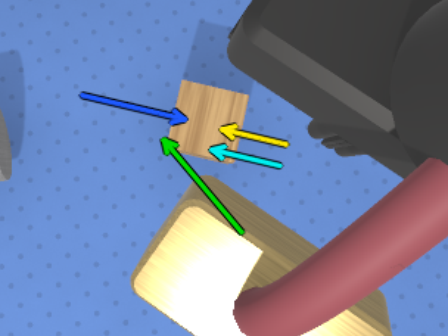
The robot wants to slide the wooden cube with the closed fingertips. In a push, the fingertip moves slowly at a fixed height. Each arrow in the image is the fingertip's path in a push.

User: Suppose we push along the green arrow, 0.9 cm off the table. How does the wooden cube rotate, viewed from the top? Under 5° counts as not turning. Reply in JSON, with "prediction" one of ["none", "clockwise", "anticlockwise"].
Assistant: {"prediction": "clockwise"}
